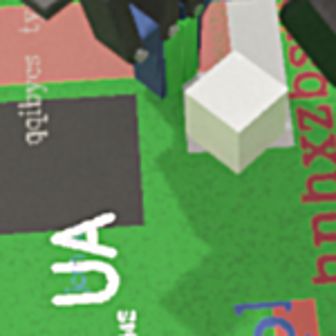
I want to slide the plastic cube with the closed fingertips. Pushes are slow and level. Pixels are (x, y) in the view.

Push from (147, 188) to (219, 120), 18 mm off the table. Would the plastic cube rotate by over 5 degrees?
No.
